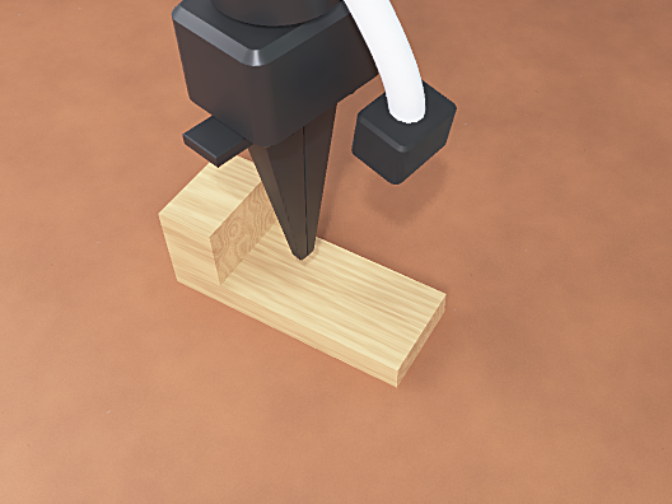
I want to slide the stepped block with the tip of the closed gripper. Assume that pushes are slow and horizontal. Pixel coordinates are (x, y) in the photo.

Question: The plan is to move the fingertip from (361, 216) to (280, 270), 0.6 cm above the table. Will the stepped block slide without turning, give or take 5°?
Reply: Yes.
